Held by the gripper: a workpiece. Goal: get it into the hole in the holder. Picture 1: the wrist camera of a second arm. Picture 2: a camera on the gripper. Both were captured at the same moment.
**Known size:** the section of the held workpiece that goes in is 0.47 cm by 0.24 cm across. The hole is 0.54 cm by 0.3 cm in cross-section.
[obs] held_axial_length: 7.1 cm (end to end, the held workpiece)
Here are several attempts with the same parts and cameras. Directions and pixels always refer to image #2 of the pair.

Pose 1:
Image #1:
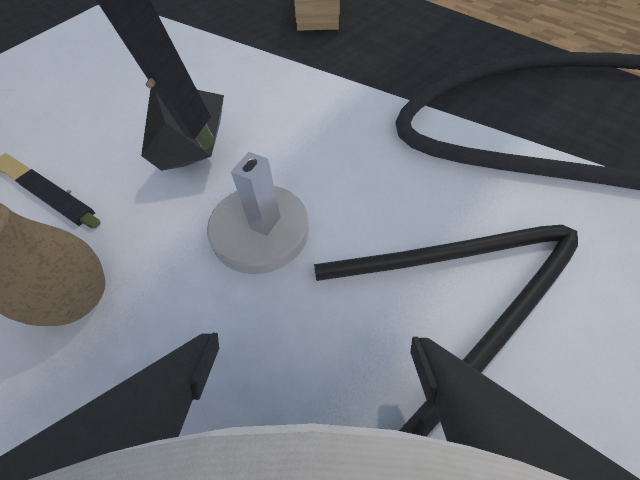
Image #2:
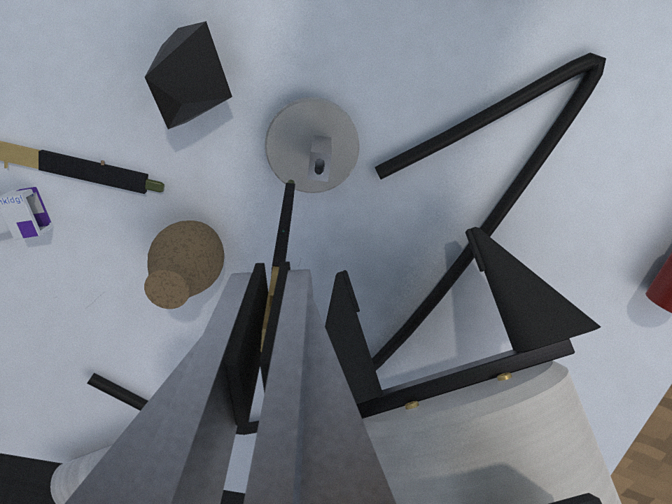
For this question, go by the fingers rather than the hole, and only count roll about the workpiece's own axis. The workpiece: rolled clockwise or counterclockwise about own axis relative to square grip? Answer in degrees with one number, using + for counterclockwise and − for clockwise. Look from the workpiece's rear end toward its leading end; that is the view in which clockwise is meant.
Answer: -11
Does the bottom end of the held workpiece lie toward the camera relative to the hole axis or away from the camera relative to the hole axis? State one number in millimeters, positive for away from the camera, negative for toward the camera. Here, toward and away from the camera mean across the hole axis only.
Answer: 5.1
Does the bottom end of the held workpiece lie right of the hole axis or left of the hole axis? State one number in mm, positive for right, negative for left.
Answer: -8.3
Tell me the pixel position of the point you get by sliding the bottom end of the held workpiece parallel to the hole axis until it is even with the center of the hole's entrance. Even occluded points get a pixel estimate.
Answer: (292, 177)

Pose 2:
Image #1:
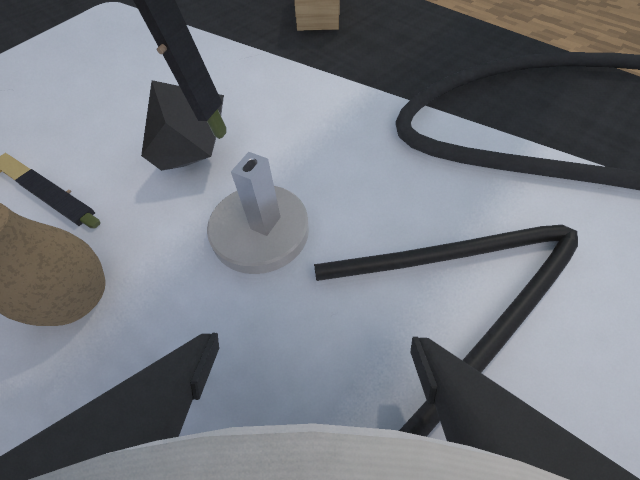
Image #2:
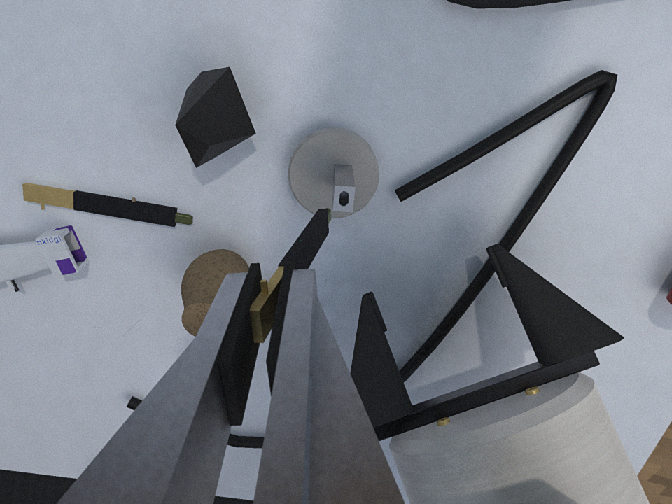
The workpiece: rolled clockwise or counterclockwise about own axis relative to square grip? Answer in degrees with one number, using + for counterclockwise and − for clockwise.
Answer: 0
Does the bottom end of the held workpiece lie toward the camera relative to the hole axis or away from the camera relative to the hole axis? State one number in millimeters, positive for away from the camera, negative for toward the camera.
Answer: 1.2
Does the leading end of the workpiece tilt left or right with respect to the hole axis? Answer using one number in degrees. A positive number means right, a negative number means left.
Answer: 12
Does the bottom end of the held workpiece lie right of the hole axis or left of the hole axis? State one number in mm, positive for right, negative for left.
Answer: -5.5
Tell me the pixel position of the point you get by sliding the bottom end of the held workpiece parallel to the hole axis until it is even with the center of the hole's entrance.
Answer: (328, 202)

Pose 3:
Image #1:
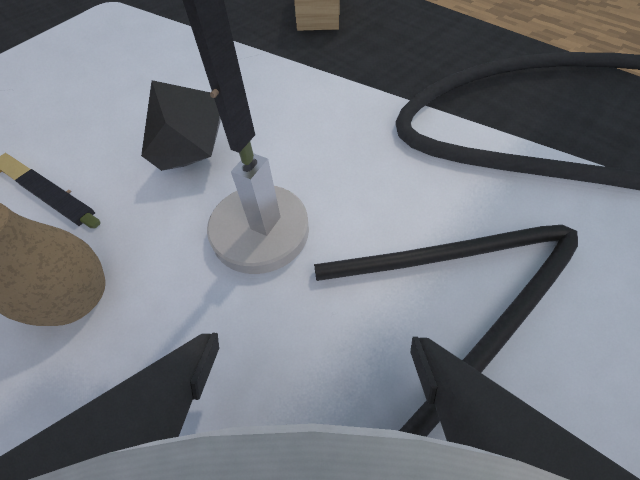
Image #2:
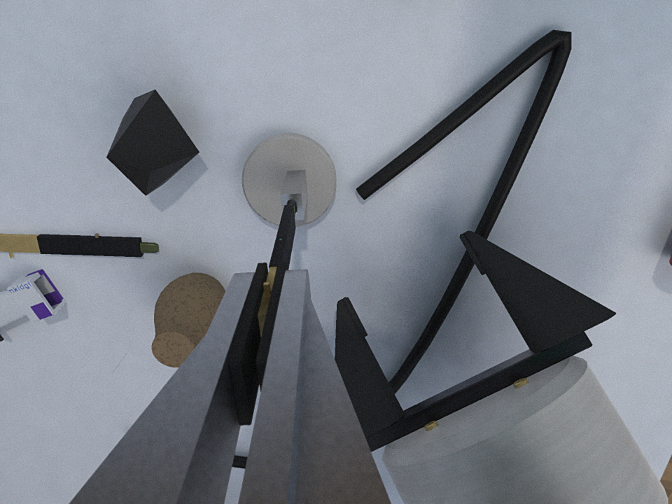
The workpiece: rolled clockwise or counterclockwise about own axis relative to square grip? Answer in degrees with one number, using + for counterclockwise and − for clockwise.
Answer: 0
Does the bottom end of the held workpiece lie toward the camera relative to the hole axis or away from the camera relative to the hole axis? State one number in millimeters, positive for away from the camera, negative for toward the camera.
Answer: 0.0
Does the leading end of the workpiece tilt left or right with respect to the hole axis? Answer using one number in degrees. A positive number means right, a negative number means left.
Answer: 0
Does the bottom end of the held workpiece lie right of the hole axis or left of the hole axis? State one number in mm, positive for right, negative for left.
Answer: 0.0
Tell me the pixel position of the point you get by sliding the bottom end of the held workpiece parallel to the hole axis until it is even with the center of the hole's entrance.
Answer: (292, 207)
